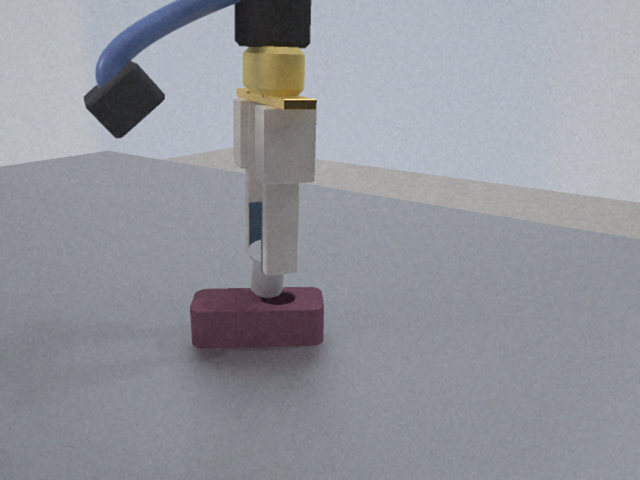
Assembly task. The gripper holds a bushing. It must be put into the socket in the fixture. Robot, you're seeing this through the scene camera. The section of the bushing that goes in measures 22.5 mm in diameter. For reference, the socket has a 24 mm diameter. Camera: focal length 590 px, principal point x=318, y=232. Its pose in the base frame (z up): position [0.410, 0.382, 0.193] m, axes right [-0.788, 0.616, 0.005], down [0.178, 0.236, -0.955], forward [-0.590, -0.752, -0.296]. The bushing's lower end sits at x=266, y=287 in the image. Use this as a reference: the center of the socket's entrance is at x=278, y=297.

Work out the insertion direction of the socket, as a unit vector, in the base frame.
[0.00, 0.00, -1.00]
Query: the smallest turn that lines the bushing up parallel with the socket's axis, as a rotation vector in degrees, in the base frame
[16, -3, 0]
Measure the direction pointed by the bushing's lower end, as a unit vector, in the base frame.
[-0.05, -0.28, -0.96]
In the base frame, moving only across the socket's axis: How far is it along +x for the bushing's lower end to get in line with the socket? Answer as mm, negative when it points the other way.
-3.7
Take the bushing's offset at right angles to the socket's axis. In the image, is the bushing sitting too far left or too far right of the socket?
Left
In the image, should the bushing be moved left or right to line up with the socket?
Right
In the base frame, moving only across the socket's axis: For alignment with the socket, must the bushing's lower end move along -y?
no
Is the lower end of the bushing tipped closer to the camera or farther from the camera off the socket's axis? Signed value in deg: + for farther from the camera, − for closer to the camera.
15
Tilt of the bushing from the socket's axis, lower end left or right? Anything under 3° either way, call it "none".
left
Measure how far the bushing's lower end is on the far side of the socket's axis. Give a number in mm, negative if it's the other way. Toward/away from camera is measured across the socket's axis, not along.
5.3
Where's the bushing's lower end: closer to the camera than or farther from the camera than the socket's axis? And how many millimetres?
farther, 5.3 mm
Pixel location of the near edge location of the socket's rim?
x=278, y=304
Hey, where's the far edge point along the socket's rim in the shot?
x=277, y=290
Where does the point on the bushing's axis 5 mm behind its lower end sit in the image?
x=267, y=282
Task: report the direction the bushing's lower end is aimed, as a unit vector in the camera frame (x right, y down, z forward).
[-0.14, 0.84, 0.52]
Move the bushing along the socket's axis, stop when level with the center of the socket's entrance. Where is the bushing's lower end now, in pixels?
x=266, y=294
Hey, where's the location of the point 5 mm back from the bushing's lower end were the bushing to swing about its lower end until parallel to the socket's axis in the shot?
x=266, y=281
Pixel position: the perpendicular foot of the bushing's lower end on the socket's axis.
x=277, y=290
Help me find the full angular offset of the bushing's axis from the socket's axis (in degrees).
16°
